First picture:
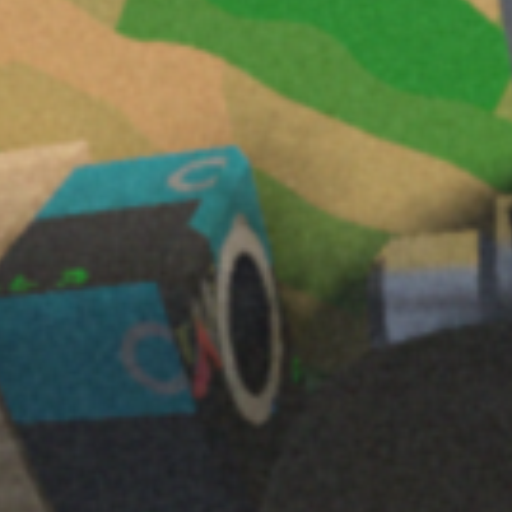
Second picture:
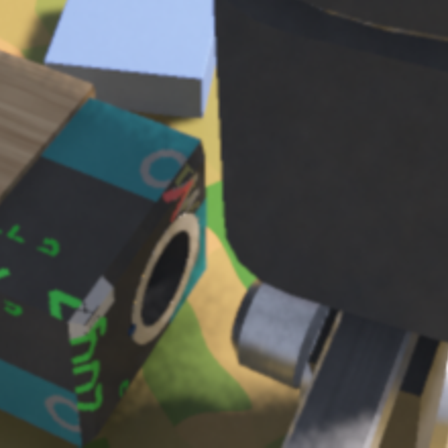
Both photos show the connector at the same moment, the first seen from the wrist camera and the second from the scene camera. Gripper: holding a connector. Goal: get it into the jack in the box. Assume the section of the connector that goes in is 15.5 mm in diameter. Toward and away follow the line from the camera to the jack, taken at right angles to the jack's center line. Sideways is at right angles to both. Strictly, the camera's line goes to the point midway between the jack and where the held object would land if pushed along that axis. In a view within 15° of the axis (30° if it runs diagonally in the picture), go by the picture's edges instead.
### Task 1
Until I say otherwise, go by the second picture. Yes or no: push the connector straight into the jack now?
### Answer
Yes. It's lined up and straight, so push it straight in.
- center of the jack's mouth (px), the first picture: [250, 324]
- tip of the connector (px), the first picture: [377, 313]
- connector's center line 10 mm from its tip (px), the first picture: [470, 305]
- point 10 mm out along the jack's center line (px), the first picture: [339, 316]
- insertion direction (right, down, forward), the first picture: [-0.99, 0.09, 0.07]
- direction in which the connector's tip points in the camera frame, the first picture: [-0.99, 0.08, 0.07]
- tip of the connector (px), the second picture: [246, 311]
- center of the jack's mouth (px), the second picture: [166, 278]
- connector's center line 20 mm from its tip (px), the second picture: [365, 361]
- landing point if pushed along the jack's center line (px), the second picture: [166, 278]
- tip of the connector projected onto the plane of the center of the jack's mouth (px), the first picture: [250, 324]
